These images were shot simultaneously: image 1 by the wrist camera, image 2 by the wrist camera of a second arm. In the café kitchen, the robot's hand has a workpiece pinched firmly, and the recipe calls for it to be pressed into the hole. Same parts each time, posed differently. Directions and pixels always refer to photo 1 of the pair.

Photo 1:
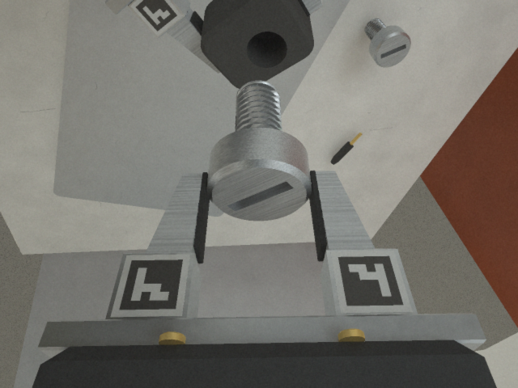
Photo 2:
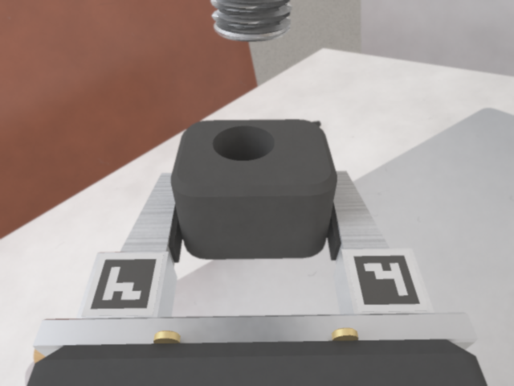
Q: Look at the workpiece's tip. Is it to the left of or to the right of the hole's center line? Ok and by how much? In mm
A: left, 3.8 mm
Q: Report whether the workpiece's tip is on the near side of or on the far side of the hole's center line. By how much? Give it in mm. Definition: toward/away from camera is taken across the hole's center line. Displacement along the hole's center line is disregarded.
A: near side, 1.1 mm
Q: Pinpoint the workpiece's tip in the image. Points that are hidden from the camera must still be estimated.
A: (258, 97)
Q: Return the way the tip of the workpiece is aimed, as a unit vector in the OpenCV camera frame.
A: [-0.01, -0.82, 0.57]

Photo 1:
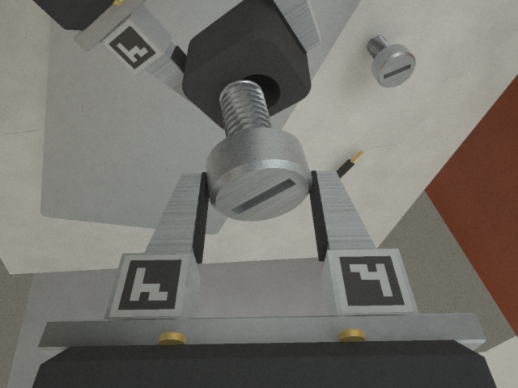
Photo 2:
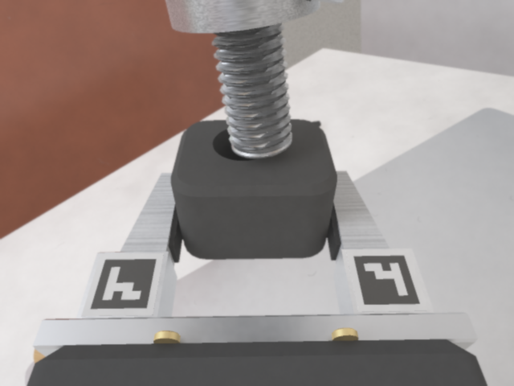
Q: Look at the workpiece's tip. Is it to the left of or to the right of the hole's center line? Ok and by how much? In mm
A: left, 5.7 mm
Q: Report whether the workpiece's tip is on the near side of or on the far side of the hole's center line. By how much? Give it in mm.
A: far side, 0.2 mm
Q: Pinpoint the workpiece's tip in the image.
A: (241, 96)
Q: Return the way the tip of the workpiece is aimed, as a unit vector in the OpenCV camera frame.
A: [-0.17, -0.82, 0.54]

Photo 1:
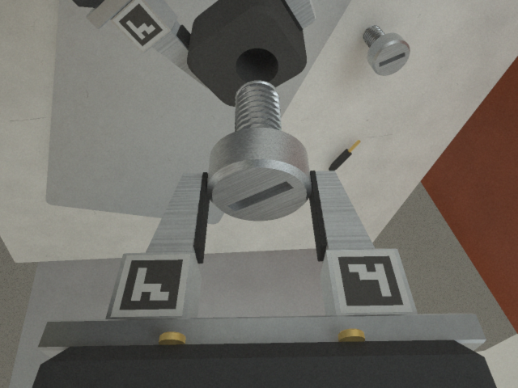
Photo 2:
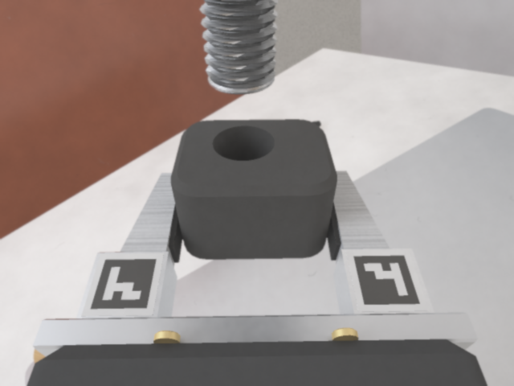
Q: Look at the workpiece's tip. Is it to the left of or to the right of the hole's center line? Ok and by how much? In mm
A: 0.0 mm
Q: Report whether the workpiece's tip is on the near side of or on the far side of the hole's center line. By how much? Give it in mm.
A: 0.0 mm
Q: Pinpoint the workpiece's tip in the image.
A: (257, 97)
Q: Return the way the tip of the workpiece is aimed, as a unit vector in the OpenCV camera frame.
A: [-0.01, -0.82, 0.57]

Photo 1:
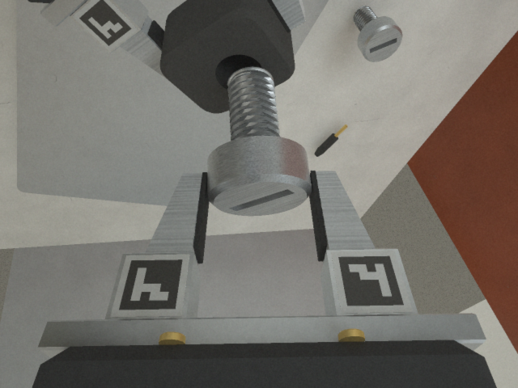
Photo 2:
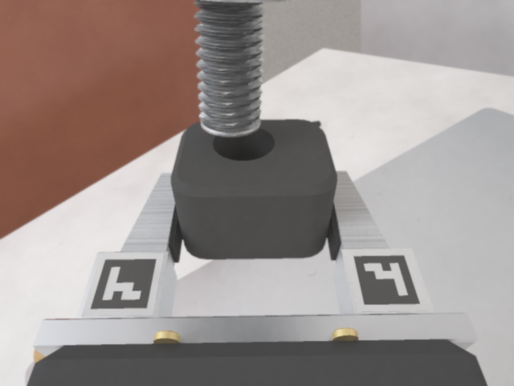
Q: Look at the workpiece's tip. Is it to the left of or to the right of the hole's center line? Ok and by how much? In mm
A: right, 3.8 mm
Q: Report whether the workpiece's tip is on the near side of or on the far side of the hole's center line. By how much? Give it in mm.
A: near side, 0.4 mm
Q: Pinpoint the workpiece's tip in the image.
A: (250, 81)
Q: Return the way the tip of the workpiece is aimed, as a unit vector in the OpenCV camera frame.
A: [-0.07, -0.93, 0.37]

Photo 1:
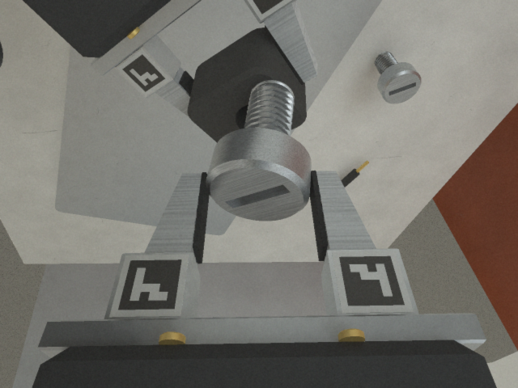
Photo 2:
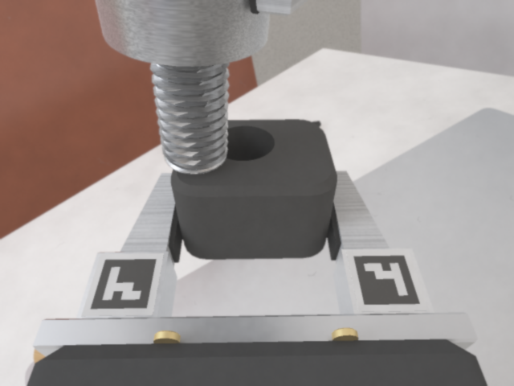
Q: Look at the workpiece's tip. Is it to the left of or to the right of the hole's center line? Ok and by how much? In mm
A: right, 5.5 mm
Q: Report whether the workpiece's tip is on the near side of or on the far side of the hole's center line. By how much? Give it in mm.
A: near side, 12.4 mm
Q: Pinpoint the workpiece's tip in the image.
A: (272, 97)
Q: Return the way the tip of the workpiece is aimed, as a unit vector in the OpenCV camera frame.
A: [0.13, -0.82, 0.55]

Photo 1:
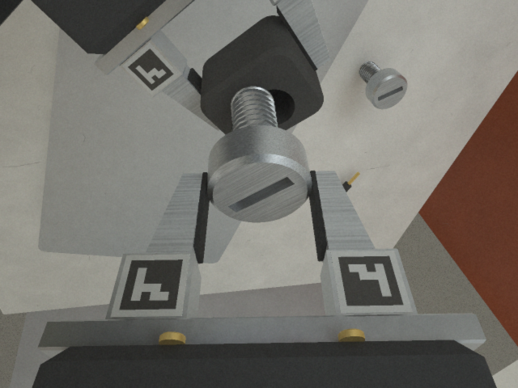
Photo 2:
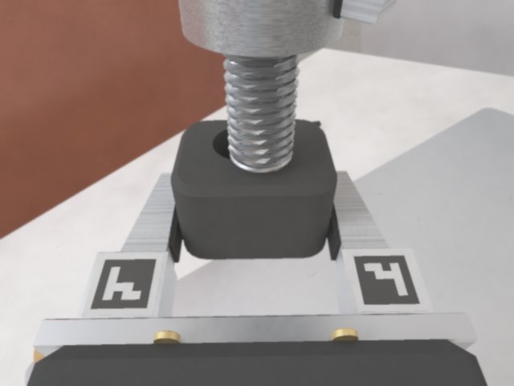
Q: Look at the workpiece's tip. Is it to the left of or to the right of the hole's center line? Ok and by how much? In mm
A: left, 7.2 mm
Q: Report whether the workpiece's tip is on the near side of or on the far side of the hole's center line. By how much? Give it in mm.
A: near side, 3.7 mm
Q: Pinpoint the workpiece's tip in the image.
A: (252, 103)
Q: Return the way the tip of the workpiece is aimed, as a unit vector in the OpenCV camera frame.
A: [-0.06, -0.77, 0.63]
